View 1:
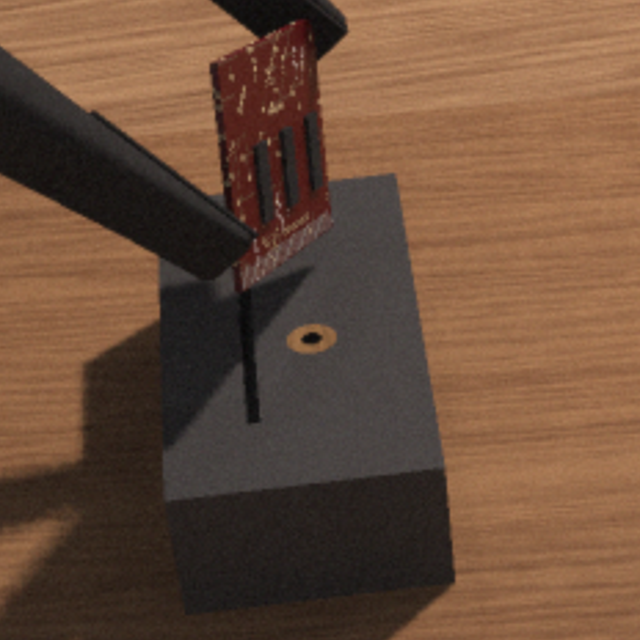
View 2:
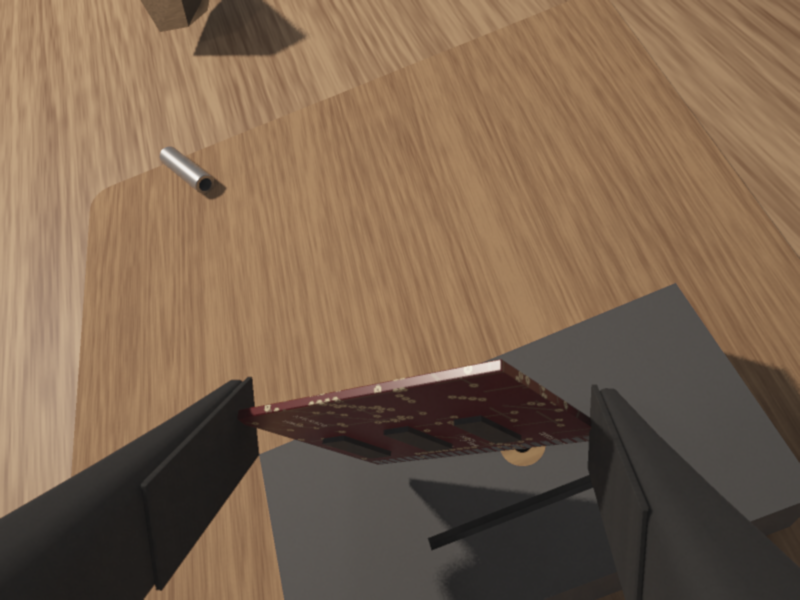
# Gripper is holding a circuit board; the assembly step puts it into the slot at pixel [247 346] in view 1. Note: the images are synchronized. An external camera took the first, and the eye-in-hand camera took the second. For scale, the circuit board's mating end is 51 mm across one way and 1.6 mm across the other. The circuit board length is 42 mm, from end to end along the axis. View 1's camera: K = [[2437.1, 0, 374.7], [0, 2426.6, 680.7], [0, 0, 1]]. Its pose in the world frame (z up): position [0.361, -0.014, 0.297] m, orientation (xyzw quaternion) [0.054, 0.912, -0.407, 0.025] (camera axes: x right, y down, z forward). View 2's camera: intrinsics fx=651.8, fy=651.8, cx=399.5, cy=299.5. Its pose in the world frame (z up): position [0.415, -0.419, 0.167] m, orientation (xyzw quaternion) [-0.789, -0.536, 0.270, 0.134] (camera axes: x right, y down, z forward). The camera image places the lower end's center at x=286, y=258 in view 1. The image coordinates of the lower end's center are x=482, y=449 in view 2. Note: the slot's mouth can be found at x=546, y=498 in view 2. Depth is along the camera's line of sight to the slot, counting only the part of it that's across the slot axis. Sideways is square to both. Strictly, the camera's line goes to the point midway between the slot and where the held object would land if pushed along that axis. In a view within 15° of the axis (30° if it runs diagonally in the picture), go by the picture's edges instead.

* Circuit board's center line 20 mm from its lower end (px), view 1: x=275, y=157
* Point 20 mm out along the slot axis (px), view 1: x=234, y=260
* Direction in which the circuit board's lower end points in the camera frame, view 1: [0.09, 0.92, 0.39]
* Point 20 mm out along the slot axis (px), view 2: x=535, y=471
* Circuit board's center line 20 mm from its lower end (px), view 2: x=428, y=426
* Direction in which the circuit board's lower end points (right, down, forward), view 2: [0.57, 0.37, 0.74]
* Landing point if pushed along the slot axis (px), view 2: x=493, y=469
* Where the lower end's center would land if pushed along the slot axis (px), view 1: x=294, y=319
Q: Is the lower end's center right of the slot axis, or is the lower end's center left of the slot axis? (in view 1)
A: Right
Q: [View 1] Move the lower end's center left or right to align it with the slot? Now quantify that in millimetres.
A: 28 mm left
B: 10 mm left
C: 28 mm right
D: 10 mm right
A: B
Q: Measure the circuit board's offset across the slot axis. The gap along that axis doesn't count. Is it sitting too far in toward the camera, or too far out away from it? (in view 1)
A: Too far out away from it
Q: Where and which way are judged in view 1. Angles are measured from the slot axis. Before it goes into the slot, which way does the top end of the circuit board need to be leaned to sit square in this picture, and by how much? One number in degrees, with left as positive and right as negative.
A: 1.9°
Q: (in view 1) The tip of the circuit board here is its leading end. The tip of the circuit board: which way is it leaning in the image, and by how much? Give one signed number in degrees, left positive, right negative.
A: 1.9°
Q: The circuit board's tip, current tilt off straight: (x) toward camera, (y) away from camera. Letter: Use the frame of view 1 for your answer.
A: x
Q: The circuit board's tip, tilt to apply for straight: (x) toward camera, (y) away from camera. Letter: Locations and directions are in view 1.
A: y
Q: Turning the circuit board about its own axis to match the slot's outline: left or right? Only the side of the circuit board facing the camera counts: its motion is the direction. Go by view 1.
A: Right
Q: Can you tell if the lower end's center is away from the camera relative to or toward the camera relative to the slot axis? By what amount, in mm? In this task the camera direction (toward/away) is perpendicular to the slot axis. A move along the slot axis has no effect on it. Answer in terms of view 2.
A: 10 mm away
